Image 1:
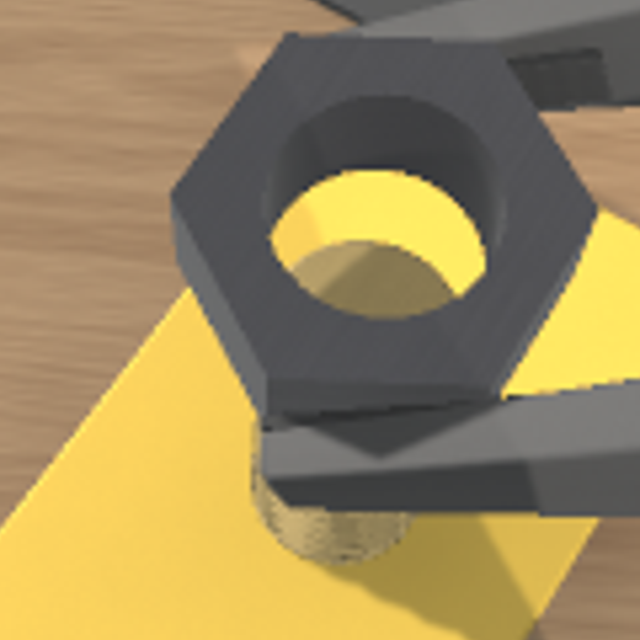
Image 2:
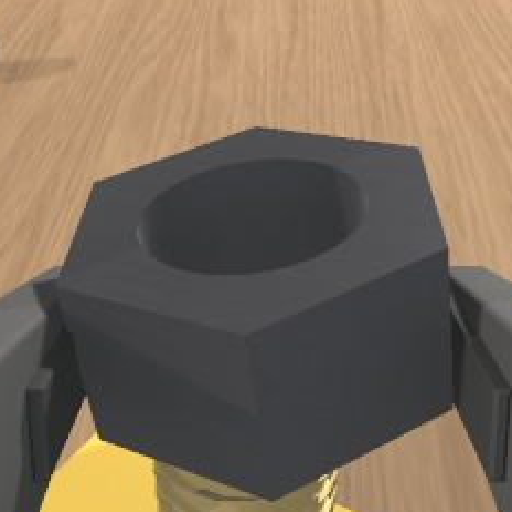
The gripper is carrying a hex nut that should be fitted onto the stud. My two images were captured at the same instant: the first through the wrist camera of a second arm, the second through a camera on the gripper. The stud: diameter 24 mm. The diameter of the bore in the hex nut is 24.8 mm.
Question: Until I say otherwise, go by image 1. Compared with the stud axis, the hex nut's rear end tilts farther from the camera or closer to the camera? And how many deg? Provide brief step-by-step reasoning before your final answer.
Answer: Leading end at (375, 272)
20 mm back along its center line: (385, 205)
If it were straight, that would be at (390, 183)
The difference has a component of 21.0 px closer to the camera
At about 8.41 px/mm, that's 21.0 / 8.41 = 2.5 mm
Its rear end leans asin(2.5 / 20) = 7° that way, so its leading end points farther from the camera
=> closer, 7°

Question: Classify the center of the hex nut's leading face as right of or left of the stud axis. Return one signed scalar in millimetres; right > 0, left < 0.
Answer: 0.3

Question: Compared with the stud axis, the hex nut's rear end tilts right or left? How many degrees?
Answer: 0°

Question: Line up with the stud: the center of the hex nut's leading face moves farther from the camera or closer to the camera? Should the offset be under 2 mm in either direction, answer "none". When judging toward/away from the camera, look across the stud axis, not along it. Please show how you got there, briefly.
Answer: Image 1: leading end at (375, 272), stud at (364, 326)
Image 2: leading end at (274, 362), stud at (244, 400)
Let g be the gap along the axis, d the offset away from image 1's camera, and s the offset to the right in image 1
s ≈ 0.3 mm
In image 1 it looks 6.2 mm out along the axis: 0.44 g + 0.9 d = 6.2
In image 2 it looks 4.4 mm out along the axis: 0.75 g - 0.11 d - 0.66 s = 4.4
Solving: g = 6.7 mm, d = 3.6 mm
=> closer
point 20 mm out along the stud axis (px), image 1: (377, 244)
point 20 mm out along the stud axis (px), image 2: (242, 263)
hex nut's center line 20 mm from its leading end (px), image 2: (252, 214)
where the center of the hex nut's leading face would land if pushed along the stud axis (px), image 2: (274, 404)
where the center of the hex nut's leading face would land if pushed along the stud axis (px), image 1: (371, 298)

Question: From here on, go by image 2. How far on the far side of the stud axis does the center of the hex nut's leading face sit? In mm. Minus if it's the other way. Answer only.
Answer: -0.8

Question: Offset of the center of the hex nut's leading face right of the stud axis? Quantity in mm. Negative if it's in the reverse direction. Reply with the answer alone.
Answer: 3.6

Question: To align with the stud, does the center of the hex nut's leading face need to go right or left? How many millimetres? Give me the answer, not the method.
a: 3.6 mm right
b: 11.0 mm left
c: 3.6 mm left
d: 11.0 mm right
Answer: c
